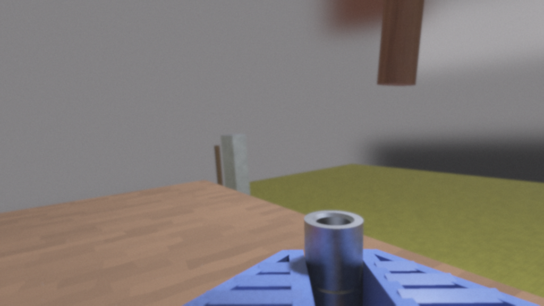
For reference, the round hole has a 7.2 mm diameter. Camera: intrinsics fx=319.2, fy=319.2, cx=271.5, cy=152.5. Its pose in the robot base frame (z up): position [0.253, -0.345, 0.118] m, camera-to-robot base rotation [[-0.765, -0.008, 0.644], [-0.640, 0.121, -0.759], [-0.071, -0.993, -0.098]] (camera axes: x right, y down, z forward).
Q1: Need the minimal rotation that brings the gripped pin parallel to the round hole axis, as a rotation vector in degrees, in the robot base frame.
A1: [0, 4, 0]
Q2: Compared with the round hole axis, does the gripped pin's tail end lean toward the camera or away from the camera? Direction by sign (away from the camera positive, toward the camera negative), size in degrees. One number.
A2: -1
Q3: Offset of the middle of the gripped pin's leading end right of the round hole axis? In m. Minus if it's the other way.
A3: 0.0109
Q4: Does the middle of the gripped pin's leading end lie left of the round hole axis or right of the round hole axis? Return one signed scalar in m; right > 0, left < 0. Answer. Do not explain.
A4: 0.0109
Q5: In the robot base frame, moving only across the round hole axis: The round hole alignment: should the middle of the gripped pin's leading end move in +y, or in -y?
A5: -y
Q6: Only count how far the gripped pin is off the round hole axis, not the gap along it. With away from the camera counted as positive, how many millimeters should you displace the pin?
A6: 8.8 mm
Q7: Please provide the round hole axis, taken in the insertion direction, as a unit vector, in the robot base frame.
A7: [0.04, 0.03, -1.00]
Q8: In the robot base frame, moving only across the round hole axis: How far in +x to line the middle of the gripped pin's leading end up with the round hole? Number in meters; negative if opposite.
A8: 0.0136
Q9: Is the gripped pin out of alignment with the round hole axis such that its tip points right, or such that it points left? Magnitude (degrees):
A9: left, 4°
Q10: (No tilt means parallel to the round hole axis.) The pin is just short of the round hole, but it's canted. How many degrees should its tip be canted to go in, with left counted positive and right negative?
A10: -4°
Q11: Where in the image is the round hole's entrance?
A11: (333, 218)
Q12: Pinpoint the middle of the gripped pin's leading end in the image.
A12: (395, 84)
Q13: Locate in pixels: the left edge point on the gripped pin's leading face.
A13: (376, 84)
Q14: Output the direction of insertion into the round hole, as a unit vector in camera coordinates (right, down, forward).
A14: [0.02, 0.99, 0.10]
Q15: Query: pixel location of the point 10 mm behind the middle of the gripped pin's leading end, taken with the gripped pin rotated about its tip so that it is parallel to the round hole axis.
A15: (396, 21)
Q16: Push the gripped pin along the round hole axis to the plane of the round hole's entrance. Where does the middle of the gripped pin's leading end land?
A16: (393, 238)
